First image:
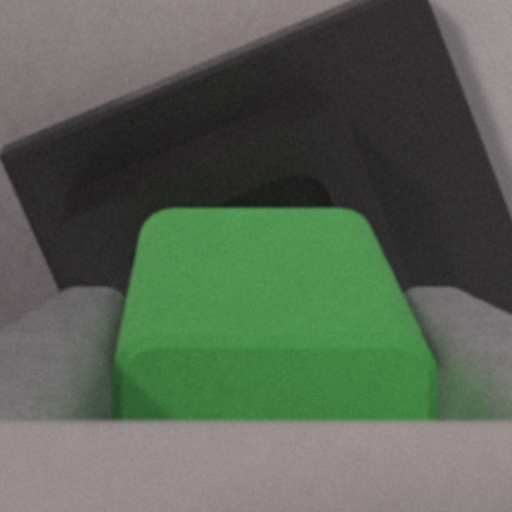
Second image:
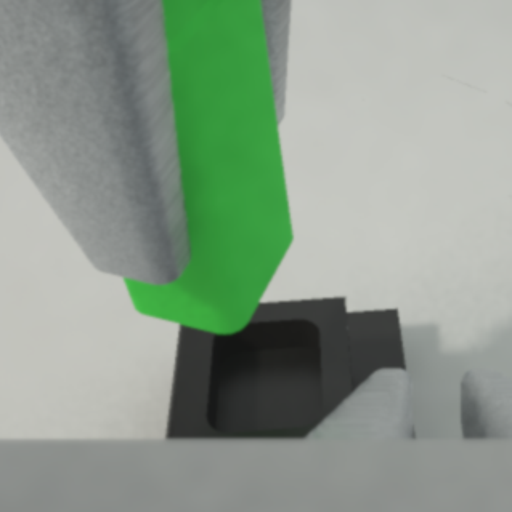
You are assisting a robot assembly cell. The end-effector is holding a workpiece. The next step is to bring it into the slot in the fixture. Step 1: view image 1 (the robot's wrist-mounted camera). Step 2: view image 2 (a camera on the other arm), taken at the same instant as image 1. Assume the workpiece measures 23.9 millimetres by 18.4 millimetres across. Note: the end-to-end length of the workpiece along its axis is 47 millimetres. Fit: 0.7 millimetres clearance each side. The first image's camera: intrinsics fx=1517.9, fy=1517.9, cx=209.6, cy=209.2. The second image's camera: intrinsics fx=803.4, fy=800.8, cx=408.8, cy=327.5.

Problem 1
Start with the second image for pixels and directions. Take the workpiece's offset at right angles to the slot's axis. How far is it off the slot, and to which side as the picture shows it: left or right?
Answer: 4.2 mm to the left
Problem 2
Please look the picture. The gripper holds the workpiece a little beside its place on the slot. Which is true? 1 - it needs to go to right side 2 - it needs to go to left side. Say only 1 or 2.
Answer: 1
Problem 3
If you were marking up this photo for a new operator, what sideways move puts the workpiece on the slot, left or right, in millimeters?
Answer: Right, 4.2 mm
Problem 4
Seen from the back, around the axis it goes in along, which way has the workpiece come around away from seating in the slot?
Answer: Clockwise
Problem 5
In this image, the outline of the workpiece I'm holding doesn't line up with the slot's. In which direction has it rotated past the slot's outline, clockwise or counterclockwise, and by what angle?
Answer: Clockwise, 22°.
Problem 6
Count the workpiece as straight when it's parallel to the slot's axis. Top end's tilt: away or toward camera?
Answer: toward
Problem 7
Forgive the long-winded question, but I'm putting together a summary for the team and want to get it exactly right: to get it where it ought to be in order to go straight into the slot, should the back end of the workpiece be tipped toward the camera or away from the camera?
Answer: Away
